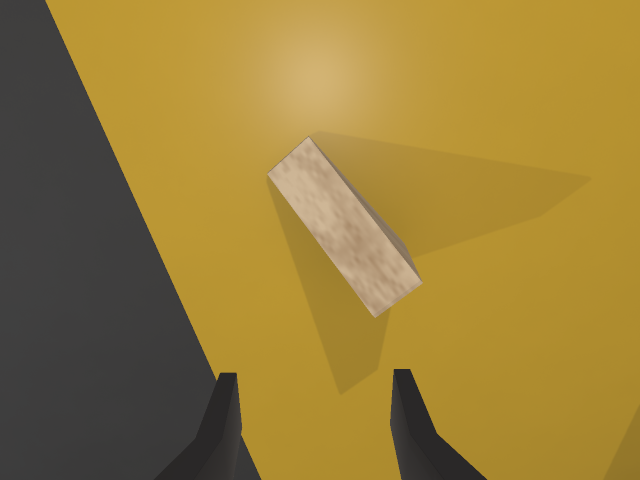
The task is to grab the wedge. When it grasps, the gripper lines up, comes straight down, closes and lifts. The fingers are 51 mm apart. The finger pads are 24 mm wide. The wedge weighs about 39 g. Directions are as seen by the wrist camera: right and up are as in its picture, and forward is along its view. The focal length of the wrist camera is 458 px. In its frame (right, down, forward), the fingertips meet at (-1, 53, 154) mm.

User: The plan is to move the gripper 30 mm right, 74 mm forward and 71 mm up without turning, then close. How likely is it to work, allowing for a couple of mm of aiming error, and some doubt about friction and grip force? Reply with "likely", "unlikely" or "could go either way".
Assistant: unlikely

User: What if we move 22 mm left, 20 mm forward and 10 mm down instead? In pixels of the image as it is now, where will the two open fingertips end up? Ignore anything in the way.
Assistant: (189, 408) and (324, 405)

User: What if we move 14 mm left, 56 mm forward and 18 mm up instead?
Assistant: (229, 318) and (341, 316)

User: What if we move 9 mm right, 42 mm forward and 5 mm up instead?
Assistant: (278, 355) and (398, 352)

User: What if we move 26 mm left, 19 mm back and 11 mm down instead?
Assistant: (140, 460) and (314, 456)

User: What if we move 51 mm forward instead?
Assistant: (259, 360) and (373, 358)

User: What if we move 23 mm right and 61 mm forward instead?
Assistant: (311, 355) and (420, 352)
